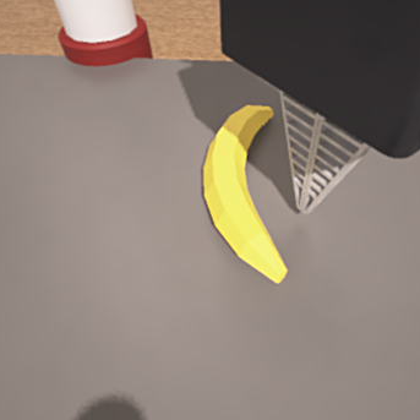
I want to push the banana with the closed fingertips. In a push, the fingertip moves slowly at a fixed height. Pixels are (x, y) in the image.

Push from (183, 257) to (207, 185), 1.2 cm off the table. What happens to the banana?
It slides along with almost no turn.
